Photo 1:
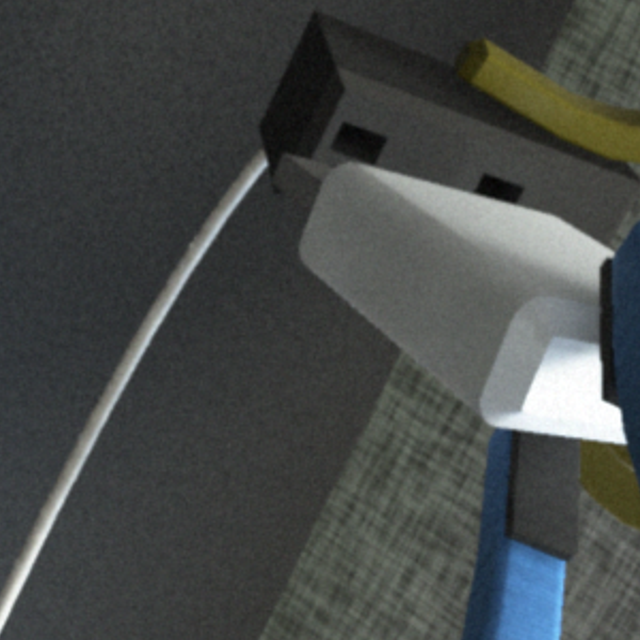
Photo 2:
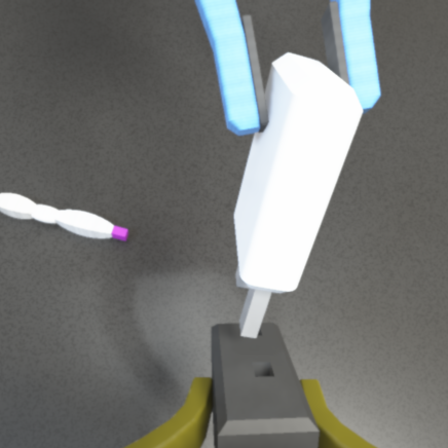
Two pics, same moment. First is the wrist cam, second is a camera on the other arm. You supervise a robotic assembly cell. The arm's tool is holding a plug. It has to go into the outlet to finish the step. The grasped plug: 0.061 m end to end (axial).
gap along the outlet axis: 8.4 mm
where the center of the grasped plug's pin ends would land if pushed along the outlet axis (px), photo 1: (358, 163)
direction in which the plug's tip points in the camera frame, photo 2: [-0.24, 0.80, 0.56]

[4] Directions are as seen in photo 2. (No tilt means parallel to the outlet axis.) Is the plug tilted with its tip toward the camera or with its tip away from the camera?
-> It's tilted 14° with its tip away from the camera.

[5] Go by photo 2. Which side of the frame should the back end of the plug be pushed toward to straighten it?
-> Left

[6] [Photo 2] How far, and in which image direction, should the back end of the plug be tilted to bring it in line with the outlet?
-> 13° to the left
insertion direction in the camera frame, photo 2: [-0.03, 0.93, 0.36]

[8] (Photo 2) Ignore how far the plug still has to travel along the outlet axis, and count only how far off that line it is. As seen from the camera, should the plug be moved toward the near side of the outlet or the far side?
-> near

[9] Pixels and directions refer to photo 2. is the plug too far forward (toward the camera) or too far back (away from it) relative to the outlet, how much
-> too far back, 9.4 mm
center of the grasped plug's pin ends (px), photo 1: (368, 189)
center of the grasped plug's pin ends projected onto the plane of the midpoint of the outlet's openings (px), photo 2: (243, 332)
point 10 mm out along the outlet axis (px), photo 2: (258, 313)
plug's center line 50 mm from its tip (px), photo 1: (590, 348)

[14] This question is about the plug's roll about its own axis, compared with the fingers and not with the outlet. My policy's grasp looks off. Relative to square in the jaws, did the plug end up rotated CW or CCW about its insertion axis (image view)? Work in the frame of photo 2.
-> CW

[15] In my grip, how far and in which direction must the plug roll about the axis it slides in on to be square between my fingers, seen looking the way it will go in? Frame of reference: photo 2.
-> 6° counterclockwise
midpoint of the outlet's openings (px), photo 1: (430, 169)
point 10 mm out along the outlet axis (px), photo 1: (445, 201)
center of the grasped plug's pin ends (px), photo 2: (244, 304)

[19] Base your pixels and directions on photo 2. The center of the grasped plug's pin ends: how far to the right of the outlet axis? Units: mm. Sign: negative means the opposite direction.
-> -3.9

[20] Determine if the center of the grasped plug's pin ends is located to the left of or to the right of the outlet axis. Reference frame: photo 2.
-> left
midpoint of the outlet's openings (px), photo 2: (257, 347)

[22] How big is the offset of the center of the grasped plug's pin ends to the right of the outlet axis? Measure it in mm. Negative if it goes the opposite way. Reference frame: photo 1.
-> -8.8

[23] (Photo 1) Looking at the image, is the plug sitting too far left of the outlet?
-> Yes

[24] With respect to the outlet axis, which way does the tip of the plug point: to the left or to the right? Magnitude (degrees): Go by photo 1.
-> left, 18°

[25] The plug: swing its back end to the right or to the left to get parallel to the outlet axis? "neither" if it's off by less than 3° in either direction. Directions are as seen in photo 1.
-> left
